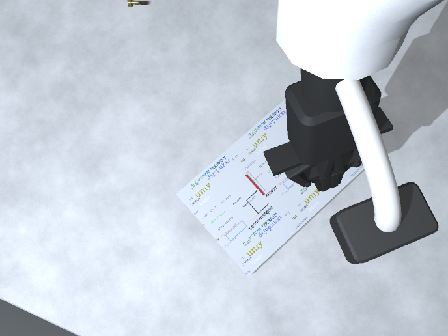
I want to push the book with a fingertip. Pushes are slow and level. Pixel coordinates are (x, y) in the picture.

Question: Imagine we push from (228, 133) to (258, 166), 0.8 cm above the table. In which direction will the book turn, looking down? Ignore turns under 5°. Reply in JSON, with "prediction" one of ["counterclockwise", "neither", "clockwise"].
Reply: {"prediction": "neither"}
